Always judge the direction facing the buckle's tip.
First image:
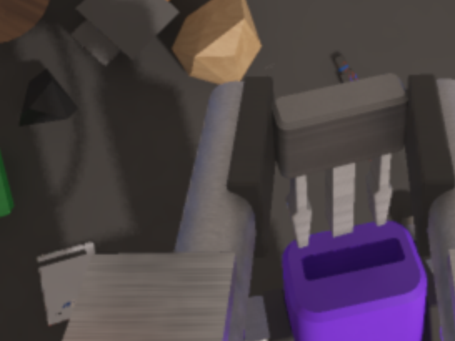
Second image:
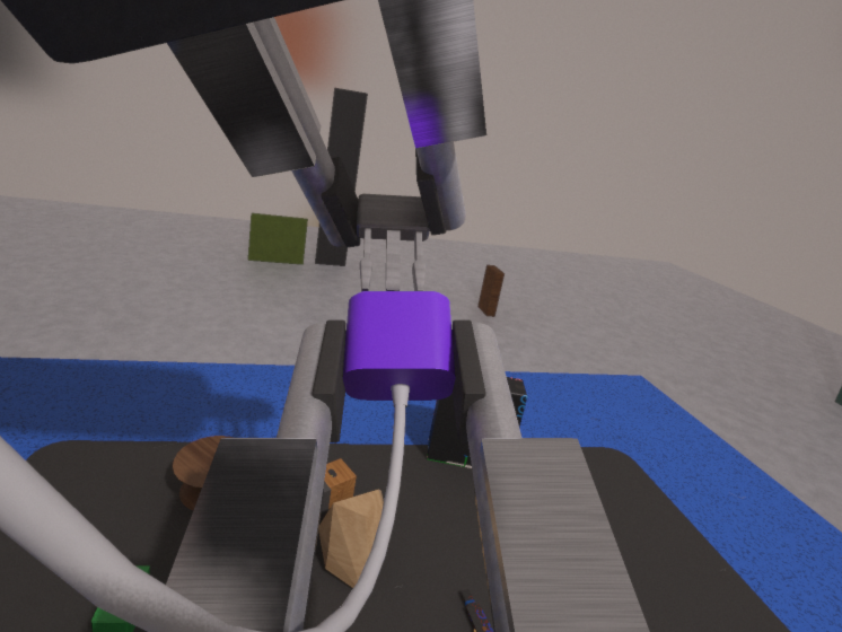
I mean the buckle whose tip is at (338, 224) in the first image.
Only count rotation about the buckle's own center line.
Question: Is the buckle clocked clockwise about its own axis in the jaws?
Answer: yes

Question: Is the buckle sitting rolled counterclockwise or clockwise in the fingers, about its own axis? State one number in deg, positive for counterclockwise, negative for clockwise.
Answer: -18
